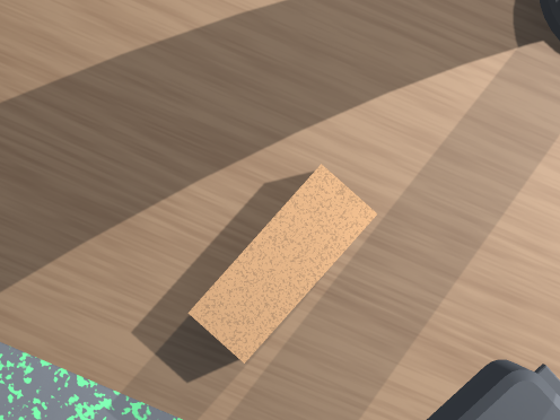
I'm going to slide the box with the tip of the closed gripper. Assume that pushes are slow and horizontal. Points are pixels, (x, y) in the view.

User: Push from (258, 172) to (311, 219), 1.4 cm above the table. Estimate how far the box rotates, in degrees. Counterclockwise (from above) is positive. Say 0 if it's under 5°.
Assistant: -19
